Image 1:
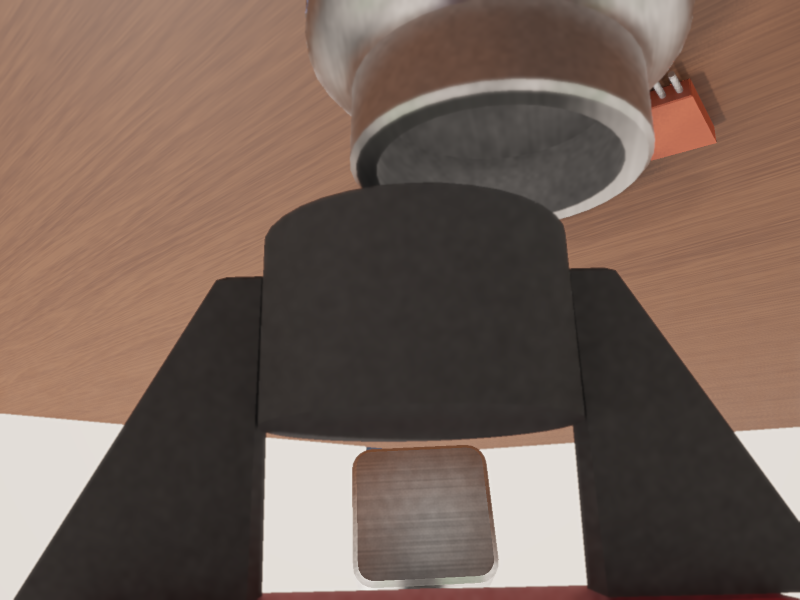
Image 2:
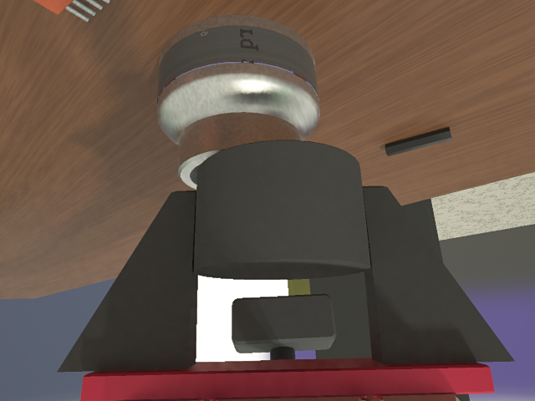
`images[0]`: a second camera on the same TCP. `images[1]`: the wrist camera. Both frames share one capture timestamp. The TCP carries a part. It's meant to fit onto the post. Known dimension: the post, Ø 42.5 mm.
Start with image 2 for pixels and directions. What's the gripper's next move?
Shift the part 11.6 mm left and 14.9 mm away from the camera. Then push it straight on.
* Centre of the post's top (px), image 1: (498, 173)
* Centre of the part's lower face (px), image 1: (414, 248)
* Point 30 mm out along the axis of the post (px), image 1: (506, 380)
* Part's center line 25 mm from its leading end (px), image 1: (419, 403)
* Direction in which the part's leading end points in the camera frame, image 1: [-0.02, -0.95, 0.30]
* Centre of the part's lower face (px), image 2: (278, 175)
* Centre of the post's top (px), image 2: (241, 176)
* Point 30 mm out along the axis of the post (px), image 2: (245, 265)
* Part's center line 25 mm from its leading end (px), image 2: (281, 259)
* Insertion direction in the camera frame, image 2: [-0.05, -0.95, 0.29]
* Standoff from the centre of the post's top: 5.9 mm
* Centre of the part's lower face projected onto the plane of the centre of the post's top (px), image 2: (277, 157)
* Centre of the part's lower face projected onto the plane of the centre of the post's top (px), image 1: (414, 215)
